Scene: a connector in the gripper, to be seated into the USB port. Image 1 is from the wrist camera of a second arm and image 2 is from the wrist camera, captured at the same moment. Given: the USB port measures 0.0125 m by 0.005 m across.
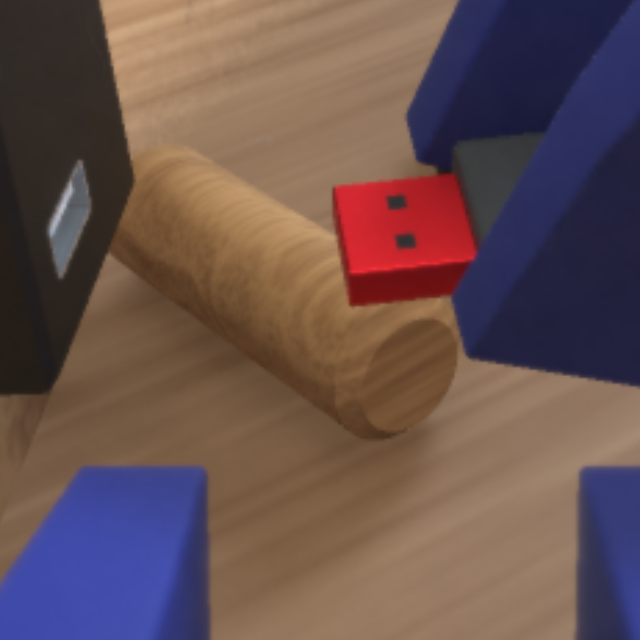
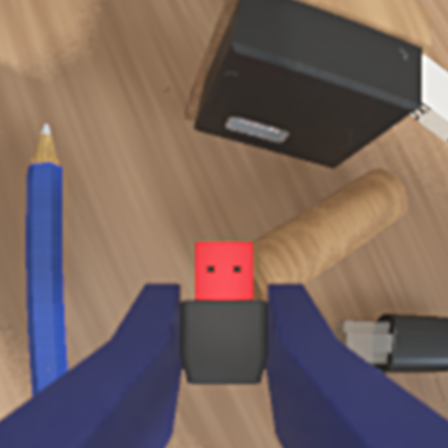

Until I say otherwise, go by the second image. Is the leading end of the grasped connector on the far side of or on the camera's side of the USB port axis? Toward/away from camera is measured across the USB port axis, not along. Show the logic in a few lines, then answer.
The second image: leading end at [224, 242], USB port at [257, 129]
The first image: leading end at [340, 245], USB port at [70, 217]
Let g be the gap along the axis, d the offset away from the second image's camera, and s the offset to the right in the second image
s ≈ -2.5 mm
In the second image it looks 24.2 mm out along the axis: 0.91 g + 0.42 d + 0.01 s = 24.2
In the first image it looks 3.9 mm across the axis (down is positive): 0.74 d - 0.67 s = 3.9
Solving: g = 25.2 mm, d = 3.0 mm
Answer: far side
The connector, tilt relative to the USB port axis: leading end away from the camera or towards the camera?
towards
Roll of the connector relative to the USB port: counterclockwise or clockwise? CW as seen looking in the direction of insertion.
counterclockwise
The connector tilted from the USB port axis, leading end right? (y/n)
no
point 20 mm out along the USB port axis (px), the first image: [280, 206]
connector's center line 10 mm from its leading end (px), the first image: [446, 234]
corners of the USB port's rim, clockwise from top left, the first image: [80, 162], [89, 206], [59, 276], [49, 230]
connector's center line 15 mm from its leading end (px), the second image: [224, 314]
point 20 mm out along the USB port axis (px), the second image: [241, 216]
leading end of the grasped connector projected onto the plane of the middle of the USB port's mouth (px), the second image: [244, 133]
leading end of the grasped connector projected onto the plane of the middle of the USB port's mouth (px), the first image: [72, 259]
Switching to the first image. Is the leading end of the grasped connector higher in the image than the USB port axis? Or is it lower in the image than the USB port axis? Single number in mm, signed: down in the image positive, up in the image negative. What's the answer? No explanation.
3.9
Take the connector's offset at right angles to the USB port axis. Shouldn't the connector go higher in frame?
Yes
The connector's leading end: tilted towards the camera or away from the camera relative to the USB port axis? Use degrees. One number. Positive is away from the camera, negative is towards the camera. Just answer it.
-12
